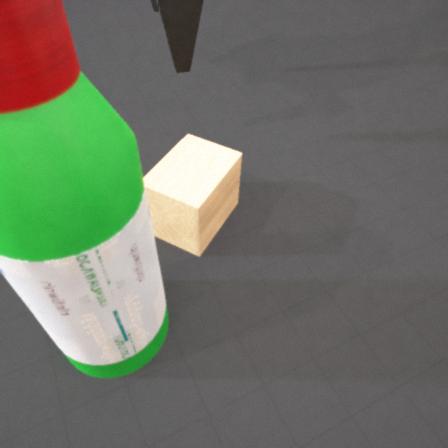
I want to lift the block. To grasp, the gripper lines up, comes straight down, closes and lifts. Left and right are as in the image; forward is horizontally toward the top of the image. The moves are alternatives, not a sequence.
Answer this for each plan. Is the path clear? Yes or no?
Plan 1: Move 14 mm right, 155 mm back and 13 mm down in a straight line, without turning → No
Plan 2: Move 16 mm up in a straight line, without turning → Yes
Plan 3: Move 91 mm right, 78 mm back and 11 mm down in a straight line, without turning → Yes
